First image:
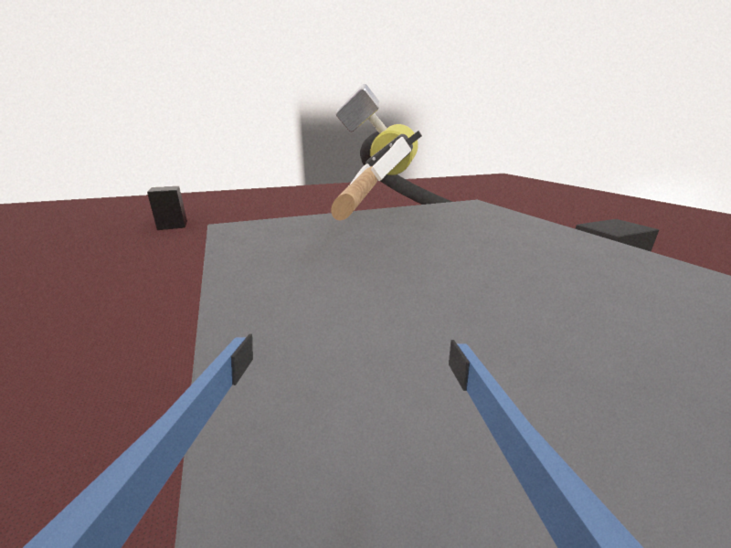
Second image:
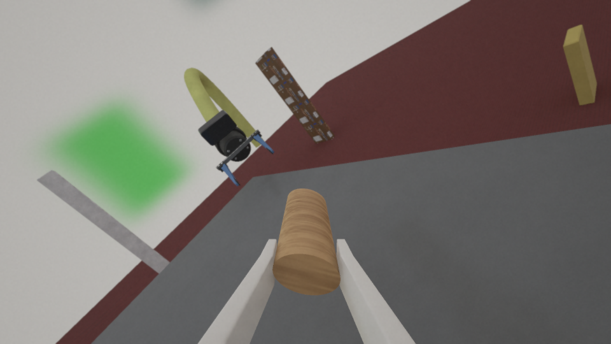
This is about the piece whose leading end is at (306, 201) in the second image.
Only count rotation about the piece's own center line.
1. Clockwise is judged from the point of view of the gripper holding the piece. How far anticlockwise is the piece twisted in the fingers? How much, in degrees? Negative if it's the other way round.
-16
